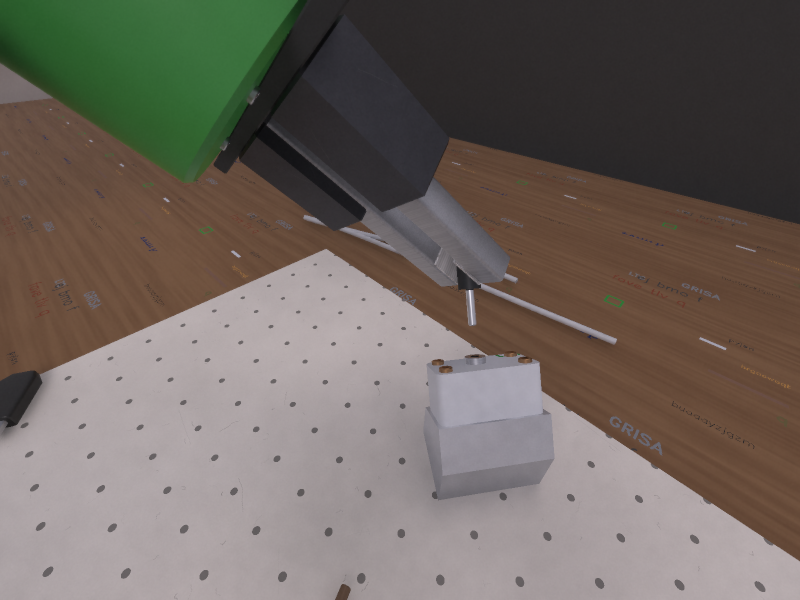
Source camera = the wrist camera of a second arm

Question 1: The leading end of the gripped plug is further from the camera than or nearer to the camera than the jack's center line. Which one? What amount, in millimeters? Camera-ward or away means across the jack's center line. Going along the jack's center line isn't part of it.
Hard to tell from this view: somewhere between 2 mm nearer and 8 mm further. A closer look or another angle would help.
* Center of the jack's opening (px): (475, 356)
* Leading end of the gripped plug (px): (472, 325)
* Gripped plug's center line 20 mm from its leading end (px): (469, 284)
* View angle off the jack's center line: 78 deg
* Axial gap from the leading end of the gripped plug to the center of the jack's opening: 15 mm
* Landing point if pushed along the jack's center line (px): (475, 356)
